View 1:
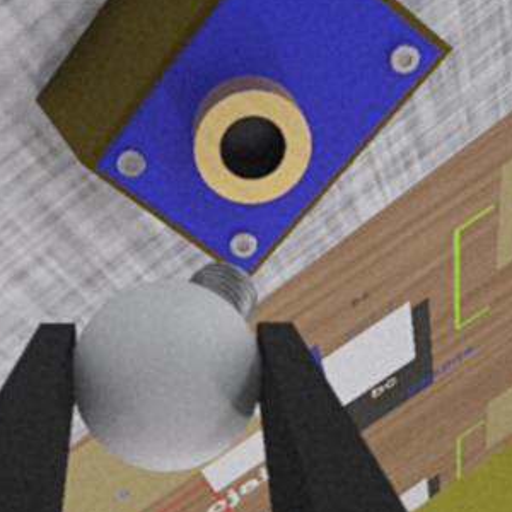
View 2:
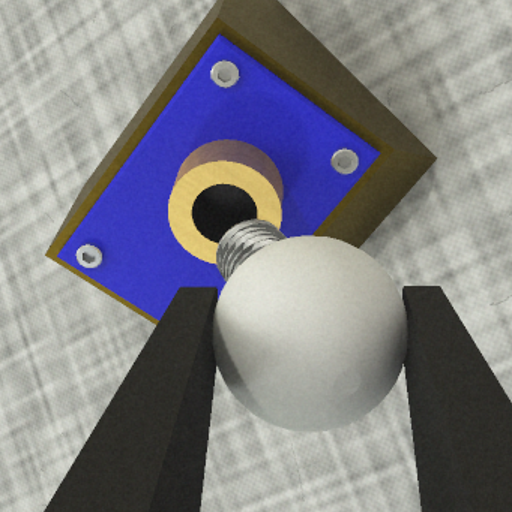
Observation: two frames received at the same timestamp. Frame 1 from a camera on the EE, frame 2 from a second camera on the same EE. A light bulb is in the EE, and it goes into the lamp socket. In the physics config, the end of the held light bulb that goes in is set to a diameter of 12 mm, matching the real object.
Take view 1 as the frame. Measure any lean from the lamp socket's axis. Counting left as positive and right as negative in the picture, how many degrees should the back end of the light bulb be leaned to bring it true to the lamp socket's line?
-20°
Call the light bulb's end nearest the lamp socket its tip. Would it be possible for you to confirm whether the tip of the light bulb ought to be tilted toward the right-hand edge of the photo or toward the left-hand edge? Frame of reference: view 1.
It ought to be tilted toward the left-hand edge.
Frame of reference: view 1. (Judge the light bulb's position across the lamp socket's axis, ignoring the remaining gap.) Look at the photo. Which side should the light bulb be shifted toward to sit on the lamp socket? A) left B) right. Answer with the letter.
B
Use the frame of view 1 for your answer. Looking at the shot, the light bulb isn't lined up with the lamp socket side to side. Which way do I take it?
Right
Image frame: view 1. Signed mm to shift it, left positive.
-10 mm
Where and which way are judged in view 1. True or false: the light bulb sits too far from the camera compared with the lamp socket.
True
